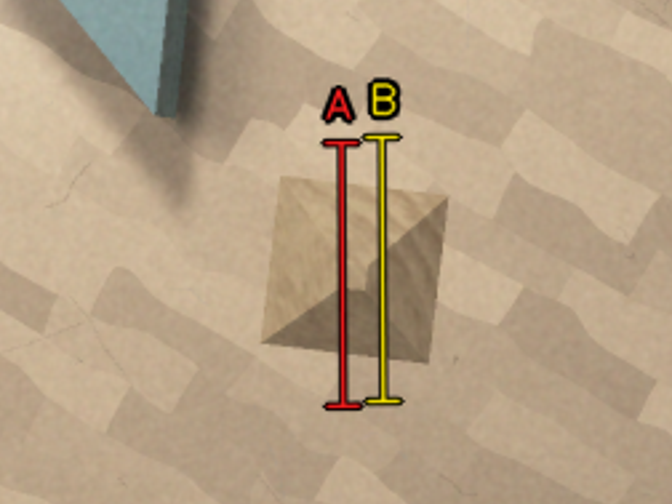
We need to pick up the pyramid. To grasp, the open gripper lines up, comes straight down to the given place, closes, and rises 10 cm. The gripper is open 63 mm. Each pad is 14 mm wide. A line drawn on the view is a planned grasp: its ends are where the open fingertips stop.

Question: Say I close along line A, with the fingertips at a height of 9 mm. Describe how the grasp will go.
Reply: It slips out of the fingers as they lift.
